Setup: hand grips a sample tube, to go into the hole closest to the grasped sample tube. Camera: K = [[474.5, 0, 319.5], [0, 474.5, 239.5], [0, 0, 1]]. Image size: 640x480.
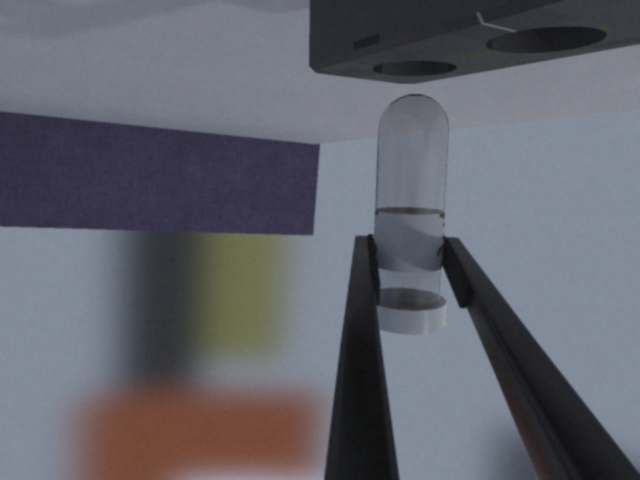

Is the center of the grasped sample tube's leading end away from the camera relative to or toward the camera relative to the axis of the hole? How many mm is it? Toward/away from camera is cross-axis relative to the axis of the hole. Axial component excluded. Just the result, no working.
Toward, 4.9 mm
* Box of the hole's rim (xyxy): [372, 60, 456, 76]
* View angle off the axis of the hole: 80 degrees
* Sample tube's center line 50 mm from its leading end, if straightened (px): (407, 258)

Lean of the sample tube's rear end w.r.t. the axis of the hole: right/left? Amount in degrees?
0 degrees
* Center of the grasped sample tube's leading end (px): (414, 94)
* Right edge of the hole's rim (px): (456, 68)
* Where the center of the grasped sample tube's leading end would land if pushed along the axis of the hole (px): (416, 66)
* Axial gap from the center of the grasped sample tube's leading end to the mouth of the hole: 8.2 mm
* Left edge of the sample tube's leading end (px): (407, 94)
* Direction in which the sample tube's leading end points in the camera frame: [0.01, -0.99, -0.17]
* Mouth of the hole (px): (414, 69)
